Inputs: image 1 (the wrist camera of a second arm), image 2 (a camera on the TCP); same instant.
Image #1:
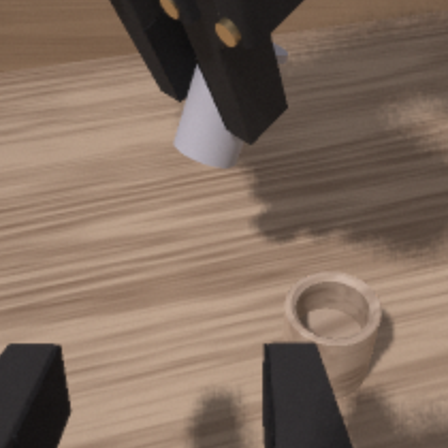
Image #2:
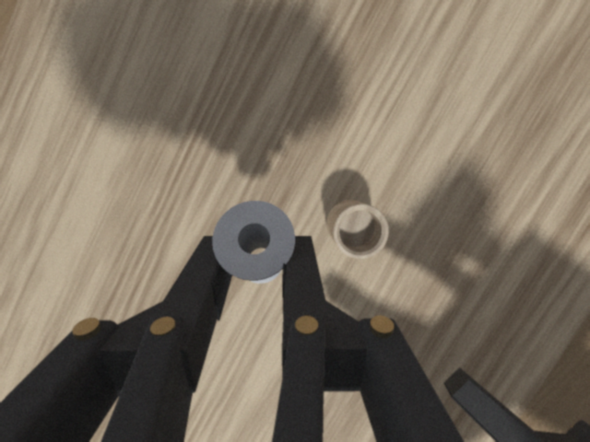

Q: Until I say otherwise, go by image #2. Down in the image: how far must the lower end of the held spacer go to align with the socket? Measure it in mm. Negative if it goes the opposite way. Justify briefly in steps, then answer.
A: Tip at (261, 260), socket at (361, 231)
Gap along the axis ≈ 29.0 mm
Pushed straight in, it lands at (266, 243)
Its miss has a component of 11.1 px down in the image
Scale that way ≈ 2.12 px/mm
Offset = 11.1 / 2.12 = 5.2 mm
Answer: -5.2
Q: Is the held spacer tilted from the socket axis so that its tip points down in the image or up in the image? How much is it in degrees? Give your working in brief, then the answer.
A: Tip at (261, 260)
30 mm back along its center line: (254, 238)
If it were straight, that would be at (251, 288)
The difference has a component of 47.1 px up in the image
At about 3.49 px/mm, that's 47.1 / 3.49 = 13.5 mm
Its tail end leans asin(13.5 / 30) = 27° that way, so its tip points down in the image
Answer: 27 deg down
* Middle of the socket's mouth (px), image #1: (333, 305)
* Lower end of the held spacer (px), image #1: (205, 152)
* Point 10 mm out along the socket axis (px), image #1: (337, 281)
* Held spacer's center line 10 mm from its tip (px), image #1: (217, 116)
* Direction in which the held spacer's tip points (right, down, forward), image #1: [-0.34, 0.80, 0.50]
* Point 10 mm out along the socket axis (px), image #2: (366, 235)
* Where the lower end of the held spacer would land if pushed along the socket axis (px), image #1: (210, 233)
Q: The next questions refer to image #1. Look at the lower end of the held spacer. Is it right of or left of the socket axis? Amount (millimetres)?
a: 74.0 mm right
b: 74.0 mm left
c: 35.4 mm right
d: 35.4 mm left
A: d
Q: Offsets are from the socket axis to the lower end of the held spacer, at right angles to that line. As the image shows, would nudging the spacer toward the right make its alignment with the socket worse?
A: No
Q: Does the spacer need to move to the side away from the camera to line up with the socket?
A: No
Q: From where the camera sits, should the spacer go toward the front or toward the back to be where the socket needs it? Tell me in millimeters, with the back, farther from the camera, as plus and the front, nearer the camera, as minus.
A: -26.5 mm
